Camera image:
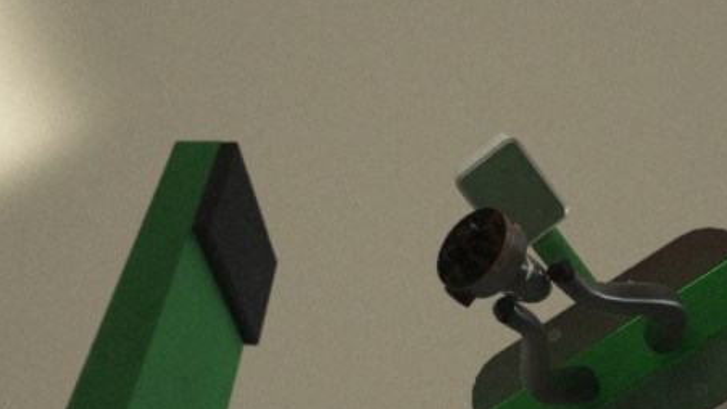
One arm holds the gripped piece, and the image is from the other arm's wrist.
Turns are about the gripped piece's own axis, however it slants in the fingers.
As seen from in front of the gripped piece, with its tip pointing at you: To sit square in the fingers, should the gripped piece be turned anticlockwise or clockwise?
clockwise
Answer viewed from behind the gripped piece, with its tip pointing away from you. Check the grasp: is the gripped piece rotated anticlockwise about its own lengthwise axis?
no
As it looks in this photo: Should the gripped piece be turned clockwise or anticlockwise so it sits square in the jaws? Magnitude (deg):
clockwise, 20°
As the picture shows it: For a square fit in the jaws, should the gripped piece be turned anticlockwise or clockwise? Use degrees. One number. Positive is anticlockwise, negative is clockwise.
-20
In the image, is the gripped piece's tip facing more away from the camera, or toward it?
toward
